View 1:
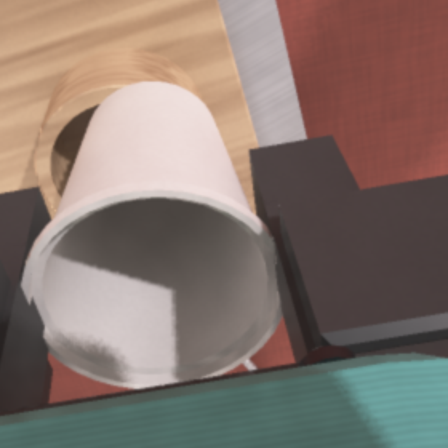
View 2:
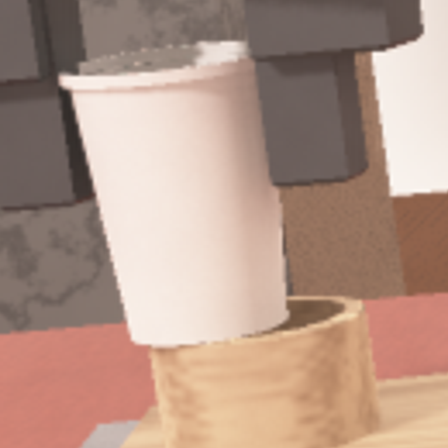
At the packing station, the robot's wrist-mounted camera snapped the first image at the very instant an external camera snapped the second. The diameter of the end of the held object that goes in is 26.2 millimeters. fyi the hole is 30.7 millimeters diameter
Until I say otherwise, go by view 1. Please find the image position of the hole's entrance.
[125, 169]
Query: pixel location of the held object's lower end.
[152, 142]
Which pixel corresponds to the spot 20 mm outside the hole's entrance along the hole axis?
[123, 226]
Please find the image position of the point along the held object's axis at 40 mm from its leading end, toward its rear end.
[156, 272]
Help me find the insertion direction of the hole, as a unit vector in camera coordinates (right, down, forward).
[-0.07, -0.55, 0.83]
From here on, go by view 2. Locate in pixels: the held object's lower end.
[209, 327]
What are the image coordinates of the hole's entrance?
[256, 319]
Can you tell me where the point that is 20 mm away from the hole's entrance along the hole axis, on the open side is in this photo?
[238, 204]
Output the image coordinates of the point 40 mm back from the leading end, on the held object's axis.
[174, 94]
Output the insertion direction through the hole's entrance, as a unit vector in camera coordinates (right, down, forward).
[0.10, 0.97, 0.24]
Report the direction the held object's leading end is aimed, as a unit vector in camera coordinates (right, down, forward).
[0.10, 0.97, 0.24]
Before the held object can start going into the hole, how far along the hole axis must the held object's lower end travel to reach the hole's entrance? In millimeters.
0.2 mm
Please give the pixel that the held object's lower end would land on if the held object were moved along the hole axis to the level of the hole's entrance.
[210, 328]
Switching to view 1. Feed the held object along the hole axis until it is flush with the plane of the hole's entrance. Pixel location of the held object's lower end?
[152, 142]
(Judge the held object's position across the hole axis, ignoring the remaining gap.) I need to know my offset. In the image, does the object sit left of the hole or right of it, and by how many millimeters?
Right of it, 5.4 mm
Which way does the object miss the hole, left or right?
right
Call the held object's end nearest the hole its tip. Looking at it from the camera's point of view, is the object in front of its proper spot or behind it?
front
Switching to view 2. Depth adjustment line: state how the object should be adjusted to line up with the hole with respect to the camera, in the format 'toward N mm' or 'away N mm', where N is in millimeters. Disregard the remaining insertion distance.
away 2.8 mm
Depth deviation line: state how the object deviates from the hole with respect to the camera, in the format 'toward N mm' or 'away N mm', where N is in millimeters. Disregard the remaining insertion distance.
toward 2.8 mm
